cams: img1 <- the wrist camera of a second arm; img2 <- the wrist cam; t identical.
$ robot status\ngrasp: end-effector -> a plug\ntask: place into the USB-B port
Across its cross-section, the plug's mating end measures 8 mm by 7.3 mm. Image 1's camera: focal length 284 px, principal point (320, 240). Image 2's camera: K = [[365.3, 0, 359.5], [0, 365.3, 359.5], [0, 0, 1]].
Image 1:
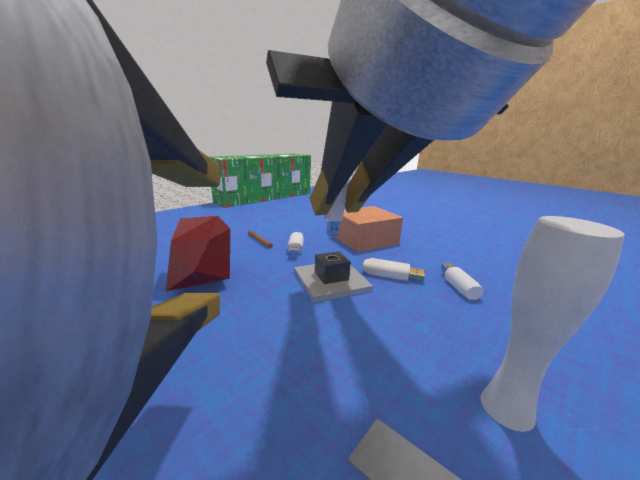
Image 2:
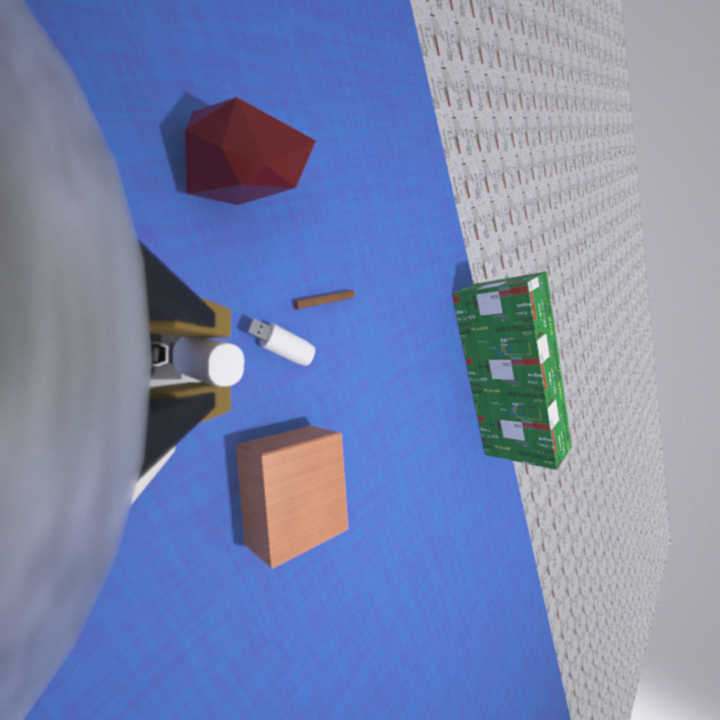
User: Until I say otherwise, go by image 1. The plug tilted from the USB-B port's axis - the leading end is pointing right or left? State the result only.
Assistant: left

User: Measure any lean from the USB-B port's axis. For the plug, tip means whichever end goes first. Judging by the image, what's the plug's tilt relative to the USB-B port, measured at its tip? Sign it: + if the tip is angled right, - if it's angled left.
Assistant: -4°

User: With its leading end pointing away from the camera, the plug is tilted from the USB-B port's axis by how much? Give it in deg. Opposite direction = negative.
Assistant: -6

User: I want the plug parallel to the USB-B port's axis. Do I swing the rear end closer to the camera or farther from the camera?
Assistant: closer

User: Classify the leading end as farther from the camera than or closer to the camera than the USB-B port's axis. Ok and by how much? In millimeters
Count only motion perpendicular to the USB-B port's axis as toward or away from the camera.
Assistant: farther, 3.4 mm

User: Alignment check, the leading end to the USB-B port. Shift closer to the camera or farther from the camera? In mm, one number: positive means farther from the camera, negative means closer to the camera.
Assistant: -3.4
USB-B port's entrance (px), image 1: (332, 258)
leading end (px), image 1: (331, 234)
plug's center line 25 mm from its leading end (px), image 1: (335, 202)
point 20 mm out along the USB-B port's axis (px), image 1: (334, 234)
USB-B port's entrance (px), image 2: (155, 354)
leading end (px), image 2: (178, 352)
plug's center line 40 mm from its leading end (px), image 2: (223, 364)
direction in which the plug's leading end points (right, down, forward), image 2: [-0.70, -0.11, 0.70]
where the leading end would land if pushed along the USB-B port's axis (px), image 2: (166, 353)
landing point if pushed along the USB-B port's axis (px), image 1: (330, 256)

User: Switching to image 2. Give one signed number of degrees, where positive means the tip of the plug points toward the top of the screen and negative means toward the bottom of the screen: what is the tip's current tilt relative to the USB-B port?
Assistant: 6

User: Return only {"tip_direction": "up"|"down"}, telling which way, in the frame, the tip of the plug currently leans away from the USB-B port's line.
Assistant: {"tip_direction": "up"}
